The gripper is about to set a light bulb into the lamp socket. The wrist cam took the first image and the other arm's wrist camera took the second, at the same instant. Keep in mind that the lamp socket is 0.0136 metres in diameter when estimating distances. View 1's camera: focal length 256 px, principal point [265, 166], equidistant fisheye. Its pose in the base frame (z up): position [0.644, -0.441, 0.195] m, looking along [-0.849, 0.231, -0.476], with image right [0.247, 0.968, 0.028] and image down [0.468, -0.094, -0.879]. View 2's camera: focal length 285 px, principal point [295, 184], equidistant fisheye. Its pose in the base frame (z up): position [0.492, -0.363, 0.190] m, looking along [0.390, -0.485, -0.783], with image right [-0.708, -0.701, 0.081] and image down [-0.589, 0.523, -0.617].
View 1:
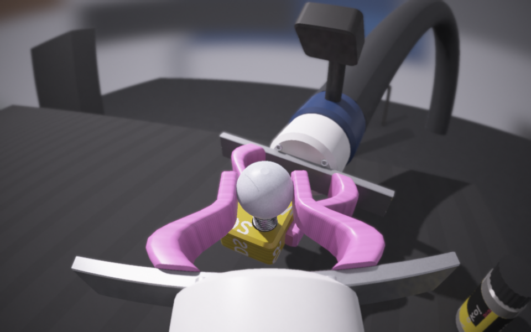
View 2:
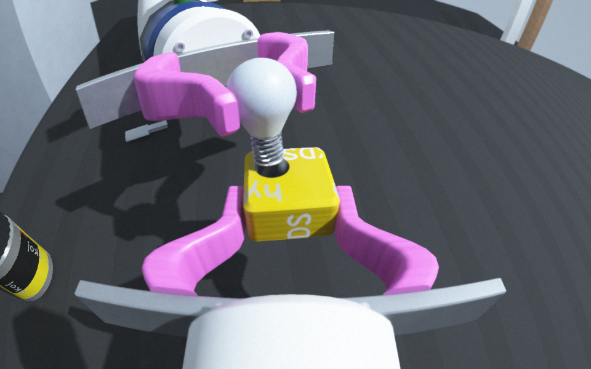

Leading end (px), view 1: [265, 221]
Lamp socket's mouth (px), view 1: [264, 221]
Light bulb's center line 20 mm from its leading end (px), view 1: [264, 198]
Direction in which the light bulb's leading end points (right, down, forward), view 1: [0.00, 0.68, 0.74]
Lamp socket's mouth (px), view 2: [272, 166]
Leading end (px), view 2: [269, 159]
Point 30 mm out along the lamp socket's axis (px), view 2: [269, 95]
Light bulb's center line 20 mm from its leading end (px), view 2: [263, 110]
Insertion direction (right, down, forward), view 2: [-0.01, 0.75, 0.66]
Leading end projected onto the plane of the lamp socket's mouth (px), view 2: [269, 164]
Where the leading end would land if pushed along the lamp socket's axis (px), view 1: [265, 224]
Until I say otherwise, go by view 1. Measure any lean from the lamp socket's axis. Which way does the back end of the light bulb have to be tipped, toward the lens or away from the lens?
Away from the lens
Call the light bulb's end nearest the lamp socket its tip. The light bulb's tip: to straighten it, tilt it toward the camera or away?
Toward, by 8°.
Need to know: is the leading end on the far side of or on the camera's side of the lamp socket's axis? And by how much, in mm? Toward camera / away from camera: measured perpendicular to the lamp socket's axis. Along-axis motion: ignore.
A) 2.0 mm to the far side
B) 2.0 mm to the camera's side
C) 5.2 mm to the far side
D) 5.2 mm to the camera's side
B
